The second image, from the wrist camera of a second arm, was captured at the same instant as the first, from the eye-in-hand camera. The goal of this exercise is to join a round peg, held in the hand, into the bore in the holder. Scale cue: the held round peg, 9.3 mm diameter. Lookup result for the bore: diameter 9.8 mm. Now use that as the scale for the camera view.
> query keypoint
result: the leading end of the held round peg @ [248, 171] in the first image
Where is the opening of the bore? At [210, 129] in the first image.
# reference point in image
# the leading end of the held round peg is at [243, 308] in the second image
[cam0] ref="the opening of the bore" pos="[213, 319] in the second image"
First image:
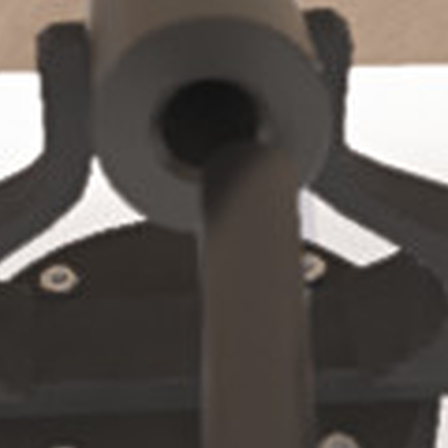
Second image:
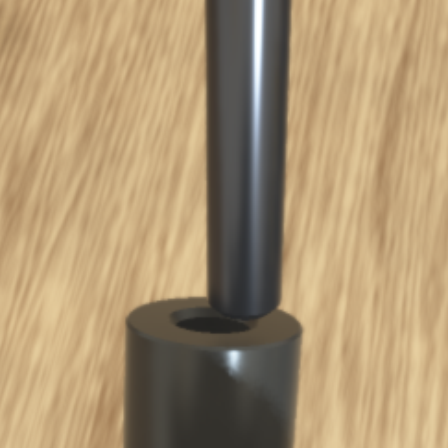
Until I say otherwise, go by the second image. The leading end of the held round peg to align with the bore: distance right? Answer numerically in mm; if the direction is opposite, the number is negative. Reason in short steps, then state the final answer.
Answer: Leading end at [243, 308], bore at [213, 319]
Gap along the axis ≈ 2.6 mm
Pushed straight in, it lands at [242, 327]
Its miss has a component of 30.0 px right
Scale that way ≈ 7.8 px/mm
Offset = 30.0 / 7.8 = 3.8 mm
Final answer: -3.8
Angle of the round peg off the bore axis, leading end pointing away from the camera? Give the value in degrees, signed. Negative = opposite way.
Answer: 11
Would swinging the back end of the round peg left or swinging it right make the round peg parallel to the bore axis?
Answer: Right
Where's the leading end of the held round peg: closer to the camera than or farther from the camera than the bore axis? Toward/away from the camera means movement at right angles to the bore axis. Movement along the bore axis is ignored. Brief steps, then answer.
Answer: The second image: leading end at [243, 308], bore at [213, 319]
The first image: leading end at [248, 171], bore at [210, 129]
Let g be the gap along the axis, d the offset away from the second image's camera, and s the offset to the right in the second image
s ≈ 3.8 mm
In the second image it looks 1.6 mm out along the axis: 0.96 g + 0.29 d - 0.01 s = 1.6
In the first image it looks 4.5 mm out along the axis: 0.43 g - 0.86 d + 0.26 s = 4.5
Solving: g = 2.6 mm, d = -2.8 mm
Final answer: Closer
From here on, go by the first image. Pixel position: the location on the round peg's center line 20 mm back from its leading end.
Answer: [254, 311]
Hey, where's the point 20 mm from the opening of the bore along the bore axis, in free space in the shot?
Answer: [228, 228]
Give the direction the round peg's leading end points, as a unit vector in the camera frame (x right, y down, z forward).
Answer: [0.07, -0.65, 0.76]
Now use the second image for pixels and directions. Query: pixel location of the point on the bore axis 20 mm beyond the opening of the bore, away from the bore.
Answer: [220, 167]
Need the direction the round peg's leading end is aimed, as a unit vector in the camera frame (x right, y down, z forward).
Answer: [0.06, 0.91, 0.42]
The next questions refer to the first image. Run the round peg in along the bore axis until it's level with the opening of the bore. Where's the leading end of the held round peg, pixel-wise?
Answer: [246, 159]
